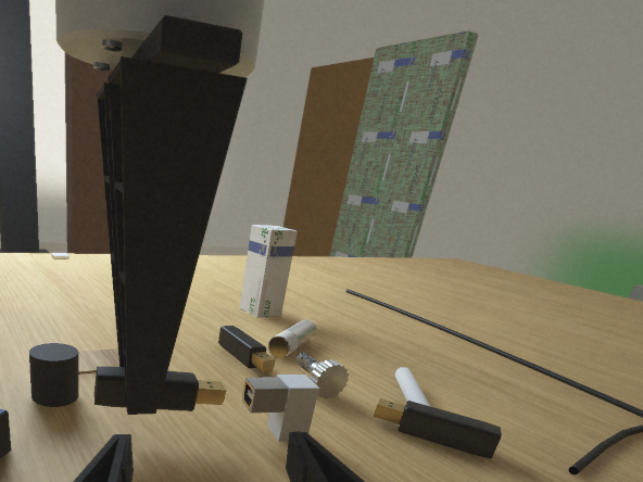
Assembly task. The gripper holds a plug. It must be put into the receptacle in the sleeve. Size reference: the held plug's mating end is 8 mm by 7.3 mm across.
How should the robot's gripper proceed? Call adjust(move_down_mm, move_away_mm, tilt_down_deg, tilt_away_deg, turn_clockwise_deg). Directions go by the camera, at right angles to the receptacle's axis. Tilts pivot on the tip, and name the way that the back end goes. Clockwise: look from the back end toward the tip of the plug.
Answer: adjust(0.7, 0.2, 5, 1, 0)
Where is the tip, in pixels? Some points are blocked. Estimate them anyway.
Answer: [222, 393]
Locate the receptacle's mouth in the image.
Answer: [248, 395]
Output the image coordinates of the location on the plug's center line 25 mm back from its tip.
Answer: [161, 389]
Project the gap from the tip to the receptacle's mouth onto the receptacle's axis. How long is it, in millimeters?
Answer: 11 mm
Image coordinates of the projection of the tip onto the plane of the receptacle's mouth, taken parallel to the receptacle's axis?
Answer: [248, 393]
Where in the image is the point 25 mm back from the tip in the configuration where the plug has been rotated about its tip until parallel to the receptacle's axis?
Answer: [161, 394]
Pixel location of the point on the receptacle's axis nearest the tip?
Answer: [222, 395]
